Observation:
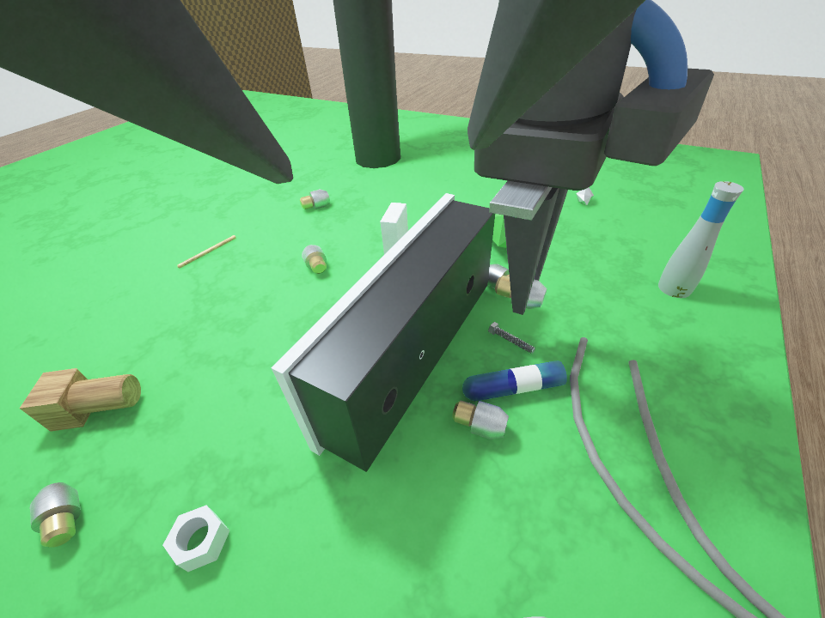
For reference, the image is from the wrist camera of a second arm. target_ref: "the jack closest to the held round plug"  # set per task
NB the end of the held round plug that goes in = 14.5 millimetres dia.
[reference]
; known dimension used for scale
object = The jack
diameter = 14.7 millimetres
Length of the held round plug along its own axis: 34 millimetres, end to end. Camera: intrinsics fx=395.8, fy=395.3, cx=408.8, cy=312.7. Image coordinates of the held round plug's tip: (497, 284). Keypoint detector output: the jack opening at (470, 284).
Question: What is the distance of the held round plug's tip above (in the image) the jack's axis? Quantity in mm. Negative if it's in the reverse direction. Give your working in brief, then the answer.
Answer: Leading end at (497, 284), jack at (470, 284)
Gap along the axis ≈ 21.1 mm
Pushed straight in, it lands at (470, 276)
Its miss has a component of 8.3 px up in the image
Scale that way ≈ 1.32 px/mm
Offset = 8.3 / 1.32 = 6.3 mm
Answer: +6.3

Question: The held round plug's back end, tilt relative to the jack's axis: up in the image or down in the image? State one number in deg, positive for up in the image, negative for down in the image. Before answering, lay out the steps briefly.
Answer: Leading end at (497, 284)
30 mm back along its center line: (538, 296)
If it were straight, that would be at (538, 296)
The difference has a component of 0.3 px down in the image
At about 1.43 px/mm, that's 0.3 / 1.43 = 0.2 mm
Its back end leans asin(0.2 / 30) = 0° that way
Answer: 0

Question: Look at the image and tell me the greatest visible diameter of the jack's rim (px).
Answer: 19

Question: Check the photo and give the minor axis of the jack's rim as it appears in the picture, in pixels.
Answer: 5

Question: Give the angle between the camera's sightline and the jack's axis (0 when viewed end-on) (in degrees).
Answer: 74

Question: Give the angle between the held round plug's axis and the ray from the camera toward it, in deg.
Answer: 80

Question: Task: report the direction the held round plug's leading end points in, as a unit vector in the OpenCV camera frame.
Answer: [-0.88, -0.32, 0.35]

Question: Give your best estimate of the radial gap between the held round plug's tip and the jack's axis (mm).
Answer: 9.0
